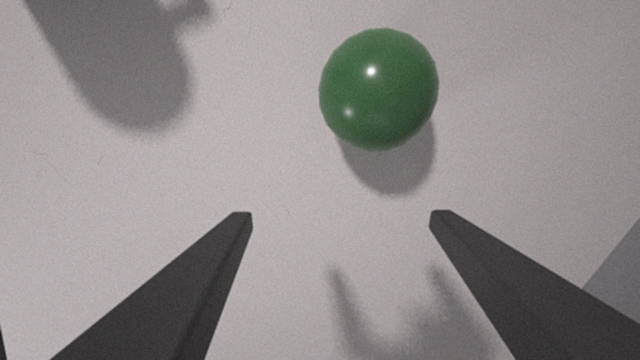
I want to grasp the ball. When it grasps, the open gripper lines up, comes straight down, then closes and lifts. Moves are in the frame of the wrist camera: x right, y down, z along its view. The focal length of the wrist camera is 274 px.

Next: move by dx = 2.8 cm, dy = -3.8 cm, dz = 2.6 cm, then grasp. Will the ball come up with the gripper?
No.
